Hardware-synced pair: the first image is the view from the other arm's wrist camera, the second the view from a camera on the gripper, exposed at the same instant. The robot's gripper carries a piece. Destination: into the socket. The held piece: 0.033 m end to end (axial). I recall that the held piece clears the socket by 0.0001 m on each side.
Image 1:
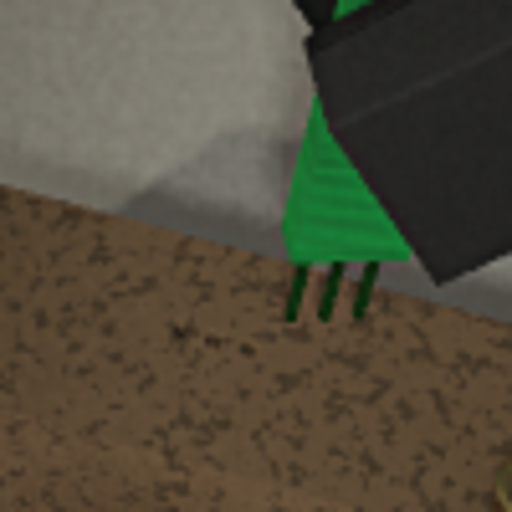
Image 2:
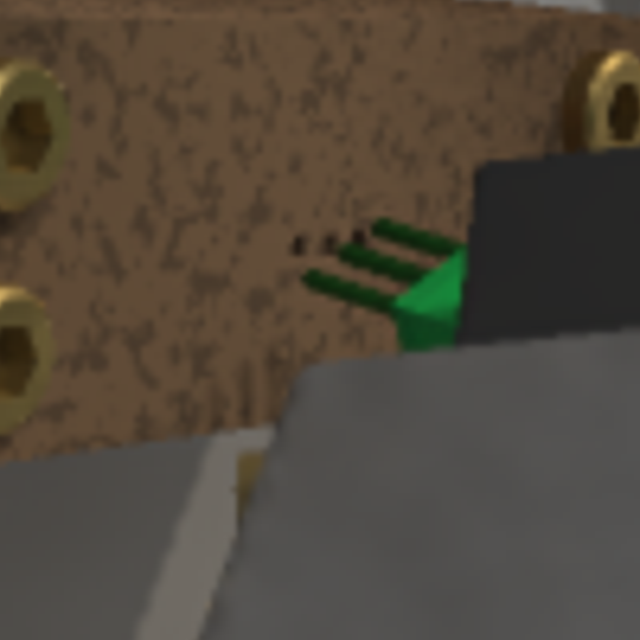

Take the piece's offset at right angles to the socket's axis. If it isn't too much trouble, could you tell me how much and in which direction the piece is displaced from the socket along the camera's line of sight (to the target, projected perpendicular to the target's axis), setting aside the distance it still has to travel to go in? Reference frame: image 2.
8.0 mm toward the camera

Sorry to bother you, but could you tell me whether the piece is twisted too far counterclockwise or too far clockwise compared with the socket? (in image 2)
Counterclockwise

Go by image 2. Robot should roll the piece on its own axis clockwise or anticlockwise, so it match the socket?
clockwise

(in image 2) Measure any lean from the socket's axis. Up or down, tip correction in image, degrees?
Down 7.2°

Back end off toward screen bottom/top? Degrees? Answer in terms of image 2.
Toward screen bottom, 7.2°
